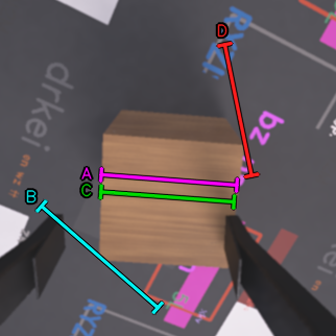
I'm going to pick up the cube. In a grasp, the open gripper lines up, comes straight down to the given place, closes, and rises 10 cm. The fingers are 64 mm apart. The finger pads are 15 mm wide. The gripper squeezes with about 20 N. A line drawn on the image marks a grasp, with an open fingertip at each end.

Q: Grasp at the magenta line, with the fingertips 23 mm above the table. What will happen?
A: It's held firmly, and lifts cleanly.
